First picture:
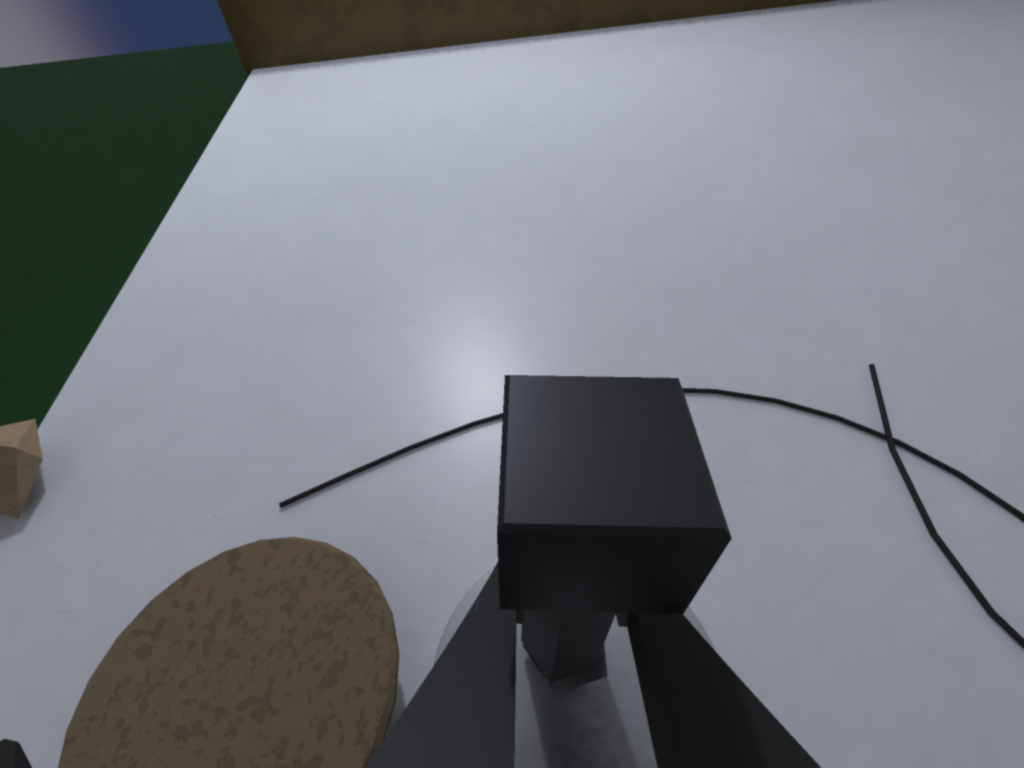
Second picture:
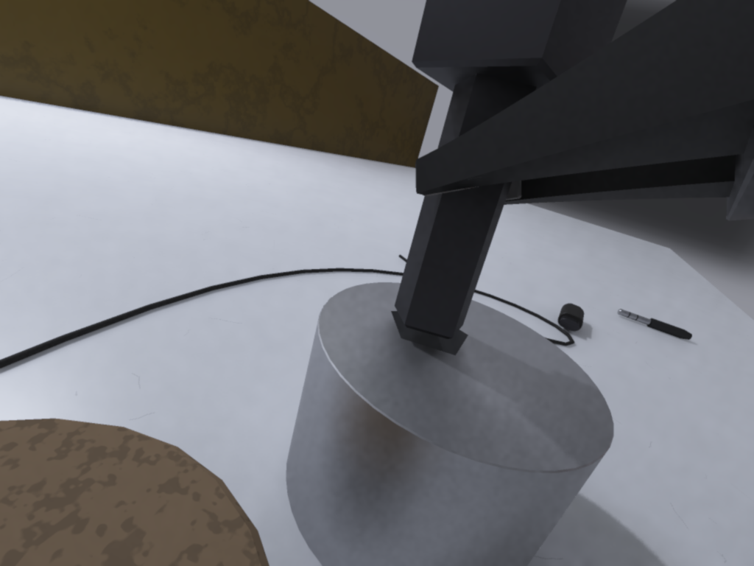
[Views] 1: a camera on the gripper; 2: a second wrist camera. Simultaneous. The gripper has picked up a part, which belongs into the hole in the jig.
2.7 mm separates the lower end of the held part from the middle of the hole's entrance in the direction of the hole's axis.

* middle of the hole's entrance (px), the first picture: (567, 645)
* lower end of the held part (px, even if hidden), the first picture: (560, 642)
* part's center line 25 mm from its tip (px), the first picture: (566, 609)
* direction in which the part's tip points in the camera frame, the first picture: [0.00, 0.72, 0.70]
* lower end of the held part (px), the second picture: (427, 322)
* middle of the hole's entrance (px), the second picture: (429, 328)
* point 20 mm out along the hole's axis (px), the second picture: (450, 271)
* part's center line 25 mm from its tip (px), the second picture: (451, 244)
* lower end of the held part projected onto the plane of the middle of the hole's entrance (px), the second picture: (424, 330)
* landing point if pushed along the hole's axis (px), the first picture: (559, 645)
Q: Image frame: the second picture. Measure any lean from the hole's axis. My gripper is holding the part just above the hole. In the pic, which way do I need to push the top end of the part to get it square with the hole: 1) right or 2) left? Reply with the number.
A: 1
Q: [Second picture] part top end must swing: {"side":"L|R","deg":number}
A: {"side":"R","deg":2.5}
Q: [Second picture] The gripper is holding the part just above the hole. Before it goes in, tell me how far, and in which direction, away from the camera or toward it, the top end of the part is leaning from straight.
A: 5.1 degrees, away from the camera
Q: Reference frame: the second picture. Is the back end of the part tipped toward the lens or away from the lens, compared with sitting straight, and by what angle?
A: Away from the lens, 5.1°
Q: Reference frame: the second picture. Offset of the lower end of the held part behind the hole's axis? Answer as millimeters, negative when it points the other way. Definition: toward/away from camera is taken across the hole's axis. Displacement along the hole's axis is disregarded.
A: -2.0
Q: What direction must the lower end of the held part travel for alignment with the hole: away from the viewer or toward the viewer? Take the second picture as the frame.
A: away
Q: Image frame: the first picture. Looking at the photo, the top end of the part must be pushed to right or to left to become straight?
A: left
